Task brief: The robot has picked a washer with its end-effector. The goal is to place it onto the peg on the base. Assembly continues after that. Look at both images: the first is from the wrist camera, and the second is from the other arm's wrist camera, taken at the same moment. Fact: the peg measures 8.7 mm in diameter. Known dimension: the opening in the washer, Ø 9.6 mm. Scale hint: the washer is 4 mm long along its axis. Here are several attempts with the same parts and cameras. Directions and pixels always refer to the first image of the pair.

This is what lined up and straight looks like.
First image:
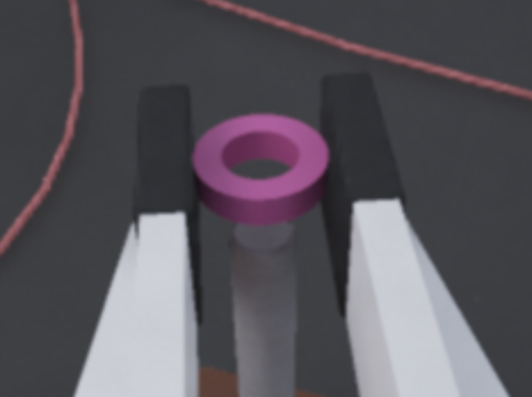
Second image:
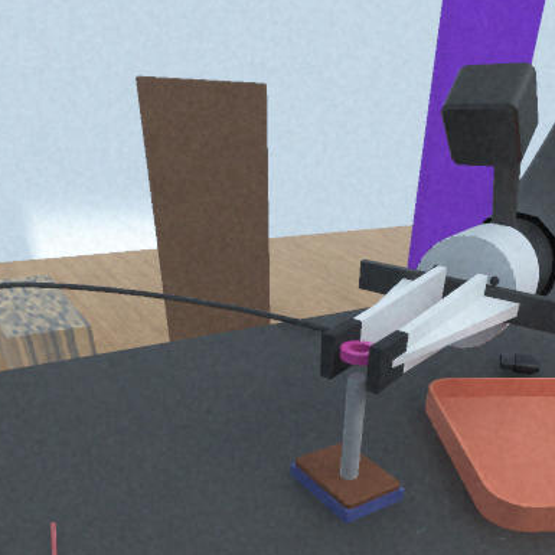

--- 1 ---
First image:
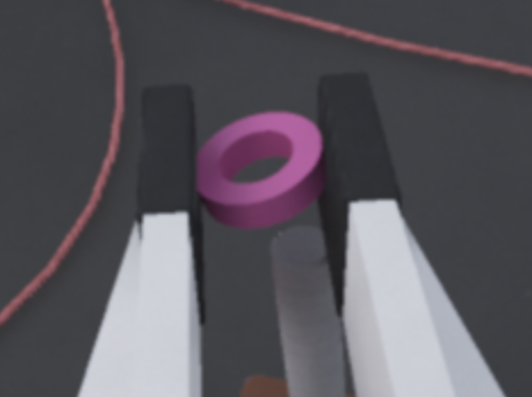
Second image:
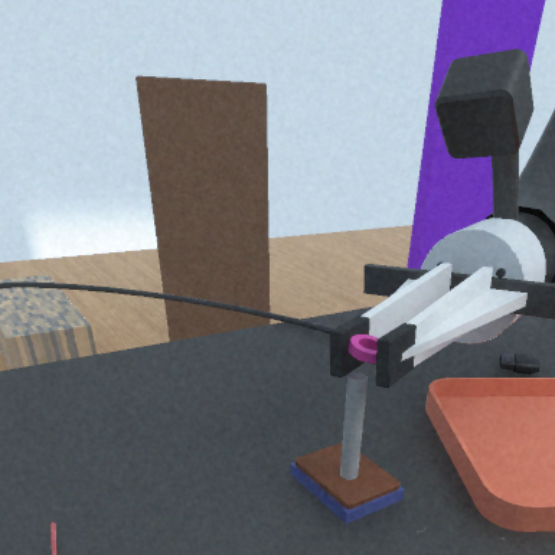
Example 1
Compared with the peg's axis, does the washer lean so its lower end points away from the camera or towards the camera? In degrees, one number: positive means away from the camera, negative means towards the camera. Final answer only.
0
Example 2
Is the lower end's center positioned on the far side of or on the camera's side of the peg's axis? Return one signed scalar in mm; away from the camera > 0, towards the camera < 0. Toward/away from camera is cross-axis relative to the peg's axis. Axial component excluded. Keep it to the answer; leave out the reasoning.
0.4
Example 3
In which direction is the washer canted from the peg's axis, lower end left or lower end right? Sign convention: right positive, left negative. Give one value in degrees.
10
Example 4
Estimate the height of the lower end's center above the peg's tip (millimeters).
11.1 mm
